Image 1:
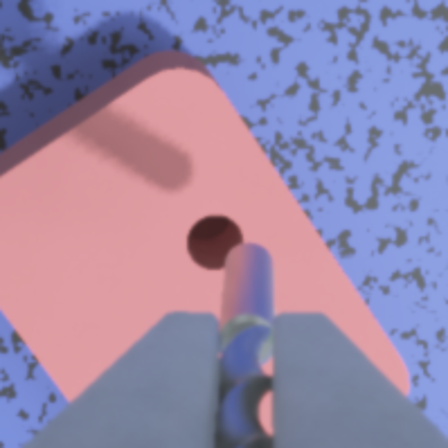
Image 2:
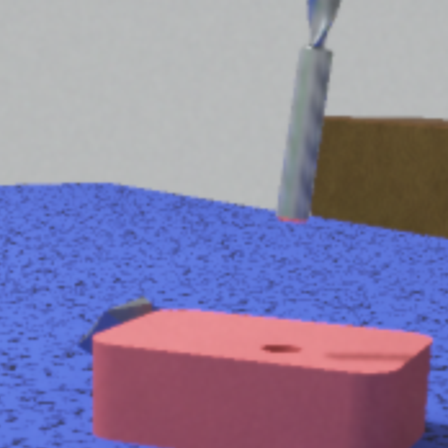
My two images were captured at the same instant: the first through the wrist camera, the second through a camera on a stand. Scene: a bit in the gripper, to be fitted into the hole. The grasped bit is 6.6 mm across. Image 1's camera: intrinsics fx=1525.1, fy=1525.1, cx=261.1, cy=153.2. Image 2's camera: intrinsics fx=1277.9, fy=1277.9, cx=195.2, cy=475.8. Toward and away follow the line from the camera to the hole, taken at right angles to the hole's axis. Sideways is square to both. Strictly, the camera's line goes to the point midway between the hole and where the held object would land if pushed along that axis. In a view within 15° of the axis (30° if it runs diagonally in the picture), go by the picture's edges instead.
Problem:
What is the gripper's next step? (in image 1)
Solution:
Tilt the bit's rear end 7° right and 3° farther from the camera, pivoting on its leading end. Move the bit 3.3 mm left and 2.8 mm farther from the camera. Then slide it straight in.
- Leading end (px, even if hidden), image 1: [249, 265]
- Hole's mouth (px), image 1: [215, 242]
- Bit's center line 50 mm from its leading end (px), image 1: [245, 395]
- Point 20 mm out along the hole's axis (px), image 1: [228, 278]
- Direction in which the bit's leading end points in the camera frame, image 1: [0.00, -0.19, 0.98]
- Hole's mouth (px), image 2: [281, 348]
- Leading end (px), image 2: [291, 221]
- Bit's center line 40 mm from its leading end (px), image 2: [322, 12]
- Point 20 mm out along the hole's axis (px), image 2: [286, 253]
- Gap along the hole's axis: 26.9 mm
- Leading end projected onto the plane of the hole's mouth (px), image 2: [284, 353]
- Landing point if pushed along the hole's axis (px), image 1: [228, 217]
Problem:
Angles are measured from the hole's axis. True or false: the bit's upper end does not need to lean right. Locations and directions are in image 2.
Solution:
true
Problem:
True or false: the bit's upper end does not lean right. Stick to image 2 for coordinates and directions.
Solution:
false
